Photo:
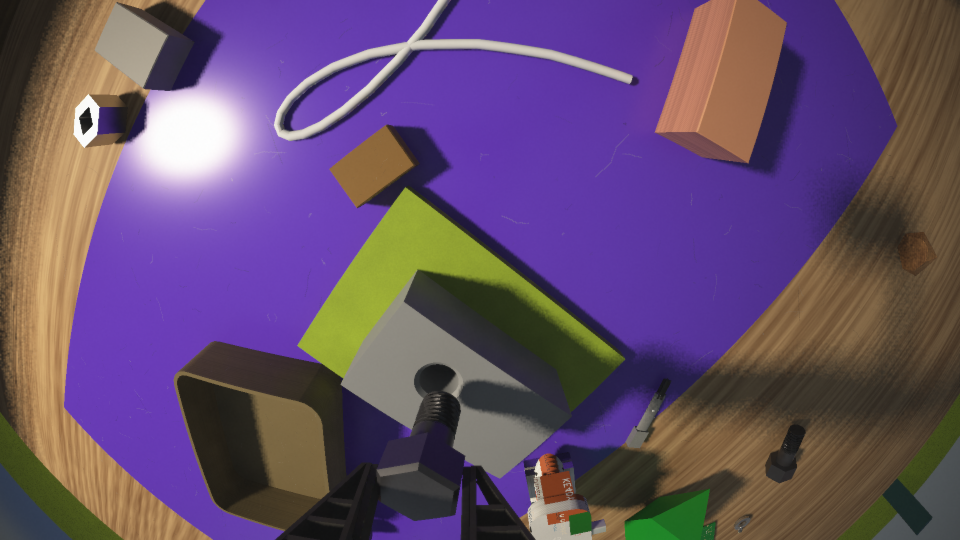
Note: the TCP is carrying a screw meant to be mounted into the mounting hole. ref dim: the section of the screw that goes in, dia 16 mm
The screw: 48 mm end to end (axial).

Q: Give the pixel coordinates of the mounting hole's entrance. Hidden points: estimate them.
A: (438, 383)
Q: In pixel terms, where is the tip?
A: (441, 406)
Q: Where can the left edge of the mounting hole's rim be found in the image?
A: (418, 380)
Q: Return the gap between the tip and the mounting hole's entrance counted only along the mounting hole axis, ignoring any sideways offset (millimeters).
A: 13 mm
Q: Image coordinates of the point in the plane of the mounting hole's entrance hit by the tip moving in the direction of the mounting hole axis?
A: (443, 388)
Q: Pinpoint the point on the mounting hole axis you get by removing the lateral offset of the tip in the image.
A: (436, 401)
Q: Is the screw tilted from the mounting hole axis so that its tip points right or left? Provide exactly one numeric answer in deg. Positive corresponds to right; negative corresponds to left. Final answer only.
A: 5
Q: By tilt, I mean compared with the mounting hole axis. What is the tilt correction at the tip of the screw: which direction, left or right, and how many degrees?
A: Left, 5°
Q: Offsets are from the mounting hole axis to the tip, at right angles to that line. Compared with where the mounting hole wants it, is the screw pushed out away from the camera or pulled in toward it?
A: Pushed out
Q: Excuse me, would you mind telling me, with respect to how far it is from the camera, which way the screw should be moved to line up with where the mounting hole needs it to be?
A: Nearer the camera
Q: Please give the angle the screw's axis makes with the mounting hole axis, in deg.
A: 5°
